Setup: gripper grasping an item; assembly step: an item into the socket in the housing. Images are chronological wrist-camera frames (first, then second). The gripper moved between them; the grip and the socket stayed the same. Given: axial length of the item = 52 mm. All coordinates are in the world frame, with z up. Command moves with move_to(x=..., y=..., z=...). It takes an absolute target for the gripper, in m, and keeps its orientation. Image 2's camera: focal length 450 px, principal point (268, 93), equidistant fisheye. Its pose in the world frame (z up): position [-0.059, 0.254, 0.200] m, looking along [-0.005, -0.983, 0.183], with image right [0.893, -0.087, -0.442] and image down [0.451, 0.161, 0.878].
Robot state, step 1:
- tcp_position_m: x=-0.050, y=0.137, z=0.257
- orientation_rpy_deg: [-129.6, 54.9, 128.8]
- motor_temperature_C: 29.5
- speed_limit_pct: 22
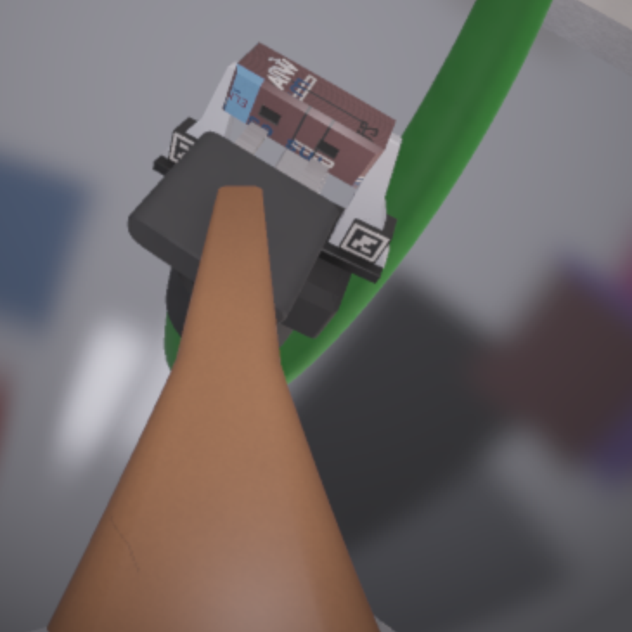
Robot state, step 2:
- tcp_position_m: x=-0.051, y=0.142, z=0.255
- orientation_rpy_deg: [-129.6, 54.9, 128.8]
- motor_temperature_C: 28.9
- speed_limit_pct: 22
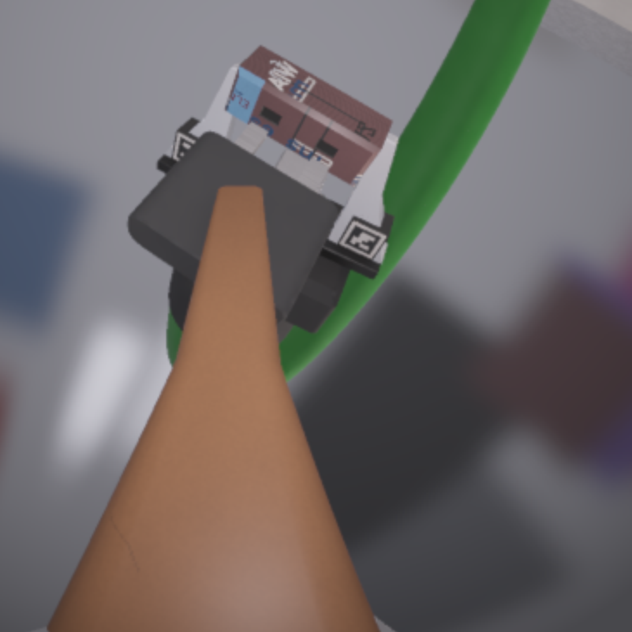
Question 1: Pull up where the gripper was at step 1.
x=-0.050, y=0.137, z=0.257
